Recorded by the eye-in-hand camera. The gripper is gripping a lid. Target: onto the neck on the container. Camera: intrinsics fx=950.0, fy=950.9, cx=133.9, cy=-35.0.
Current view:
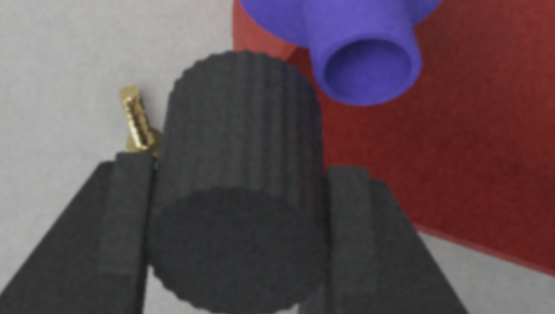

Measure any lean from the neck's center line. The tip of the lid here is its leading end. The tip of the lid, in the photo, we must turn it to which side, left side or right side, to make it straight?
left
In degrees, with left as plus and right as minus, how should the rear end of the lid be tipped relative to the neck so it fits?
-4°
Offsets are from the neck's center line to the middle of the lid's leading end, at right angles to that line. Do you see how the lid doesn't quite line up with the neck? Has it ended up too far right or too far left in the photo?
It's ended up too far left.
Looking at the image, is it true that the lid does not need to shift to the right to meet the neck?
No
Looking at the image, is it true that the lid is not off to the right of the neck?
Yes
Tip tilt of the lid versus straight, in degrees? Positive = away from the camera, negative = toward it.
+9°
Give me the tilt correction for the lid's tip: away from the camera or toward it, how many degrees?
Toward the camera, 9°
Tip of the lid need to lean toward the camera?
Yes
